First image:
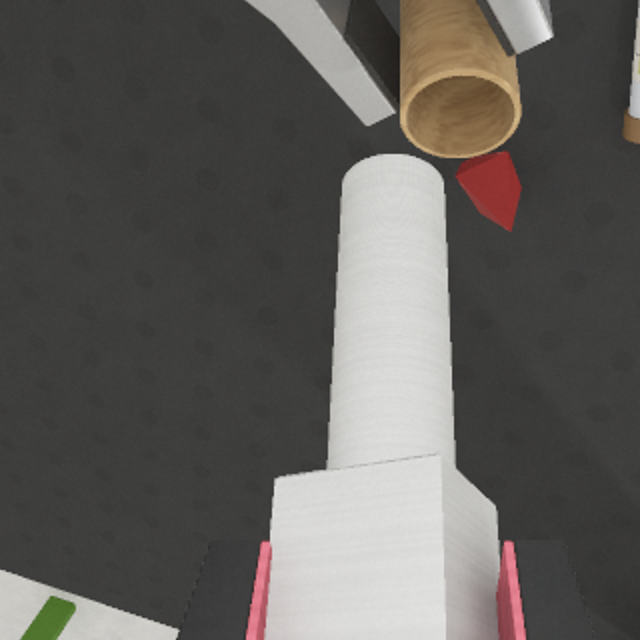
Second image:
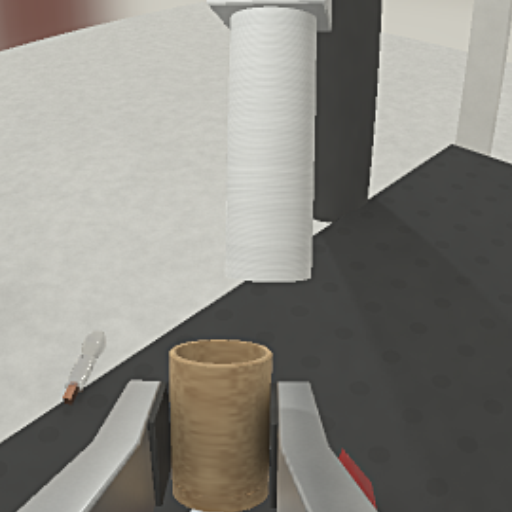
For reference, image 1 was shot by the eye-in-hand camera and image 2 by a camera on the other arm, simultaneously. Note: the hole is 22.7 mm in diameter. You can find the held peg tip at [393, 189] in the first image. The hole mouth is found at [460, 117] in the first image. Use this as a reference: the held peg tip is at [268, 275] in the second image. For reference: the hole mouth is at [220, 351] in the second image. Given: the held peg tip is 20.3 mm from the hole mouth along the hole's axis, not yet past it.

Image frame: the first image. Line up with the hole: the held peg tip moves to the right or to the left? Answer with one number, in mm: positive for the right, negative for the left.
14
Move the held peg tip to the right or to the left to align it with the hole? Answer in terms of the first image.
right
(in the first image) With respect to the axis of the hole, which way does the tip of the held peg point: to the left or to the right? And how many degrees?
0°
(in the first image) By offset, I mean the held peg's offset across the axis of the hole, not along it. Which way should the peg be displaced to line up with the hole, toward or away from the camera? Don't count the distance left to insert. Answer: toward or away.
away
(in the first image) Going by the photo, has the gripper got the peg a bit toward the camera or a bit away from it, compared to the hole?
A bit toward the camera, 2 mm.
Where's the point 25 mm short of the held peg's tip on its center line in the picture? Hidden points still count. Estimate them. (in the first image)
[392, 299]
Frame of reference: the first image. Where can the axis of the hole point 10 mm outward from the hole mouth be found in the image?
[462, 153]
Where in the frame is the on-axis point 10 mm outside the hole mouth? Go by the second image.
[221, 311]
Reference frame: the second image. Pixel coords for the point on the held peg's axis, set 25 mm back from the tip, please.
[270, 165]
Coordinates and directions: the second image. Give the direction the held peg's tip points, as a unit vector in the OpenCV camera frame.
[-0.02, 0.99, 0.12]
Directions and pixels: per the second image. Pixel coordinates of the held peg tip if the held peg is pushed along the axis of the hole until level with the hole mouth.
[266, 361]
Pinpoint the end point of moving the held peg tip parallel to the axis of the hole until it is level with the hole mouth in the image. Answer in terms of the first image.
[393, 113]
